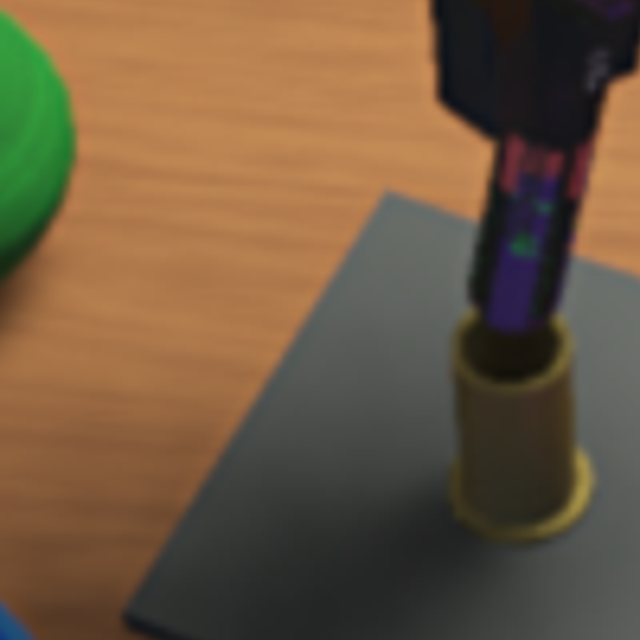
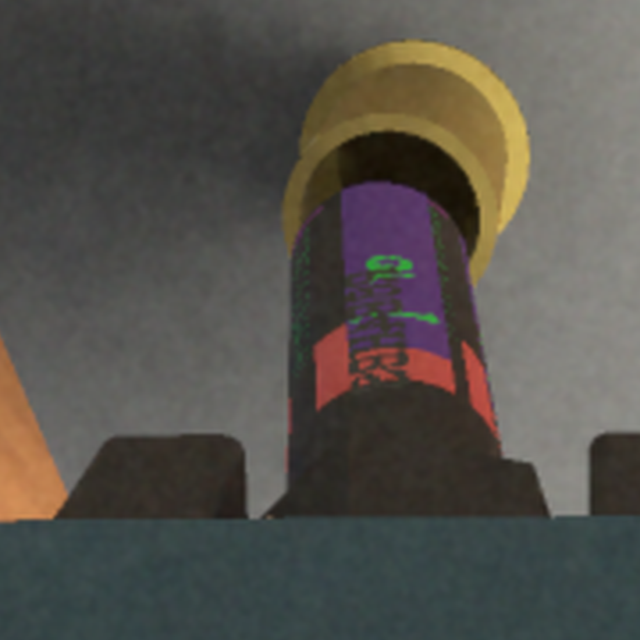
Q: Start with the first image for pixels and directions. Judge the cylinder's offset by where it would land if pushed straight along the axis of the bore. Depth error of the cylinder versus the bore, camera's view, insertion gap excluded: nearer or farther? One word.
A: nearer

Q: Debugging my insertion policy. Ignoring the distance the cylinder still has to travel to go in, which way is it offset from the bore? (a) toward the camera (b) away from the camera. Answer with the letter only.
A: a

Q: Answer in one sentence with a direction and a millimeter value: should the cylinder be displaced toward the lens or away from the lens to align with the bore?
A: It should be displaced 1 mm away from the lens.

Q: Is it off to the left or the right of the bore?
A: right

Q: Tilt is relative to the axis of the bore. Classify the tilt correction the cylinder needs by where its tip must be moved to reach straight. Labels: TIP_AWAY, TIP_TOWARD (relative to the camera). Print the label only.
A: TIP_TOWARD

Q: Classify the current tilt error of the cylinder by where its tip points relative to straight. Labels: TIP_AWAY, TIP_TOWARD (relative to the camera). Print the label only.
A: TIP_AWAY

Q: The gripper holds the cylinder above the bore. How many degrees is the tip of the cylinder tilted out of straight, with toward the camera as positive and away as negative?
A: -2°

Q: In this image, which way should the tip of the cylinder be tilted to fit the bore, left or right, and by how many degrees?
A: Right, 9 degrees

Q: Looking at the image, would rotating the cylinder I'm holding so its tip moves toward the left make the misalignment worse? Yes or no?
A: Yes
